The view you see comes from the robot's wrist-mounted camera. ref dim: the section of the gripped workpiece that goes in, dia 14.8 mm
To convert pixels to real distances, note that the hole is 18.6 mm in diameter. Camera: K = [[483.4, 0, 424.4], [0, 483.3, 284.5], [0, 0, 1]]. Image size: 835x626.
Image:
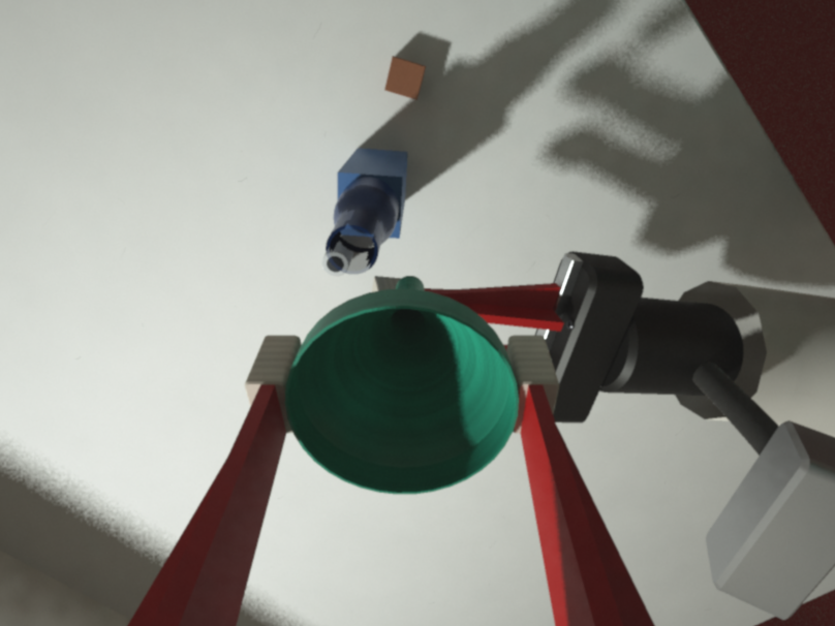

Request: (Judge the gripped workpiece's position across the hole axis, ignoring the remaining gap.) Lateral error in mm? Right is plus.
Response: 26.7 mm
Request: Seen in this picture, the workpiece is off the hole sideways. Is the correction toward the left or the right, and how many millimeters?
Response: Toward the left, 26.7 mm
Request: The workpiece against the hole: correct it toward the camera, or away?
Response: toward the camera
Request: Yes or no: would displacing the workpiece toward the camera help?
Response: Yes
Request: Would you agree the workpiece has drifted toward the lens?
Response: No
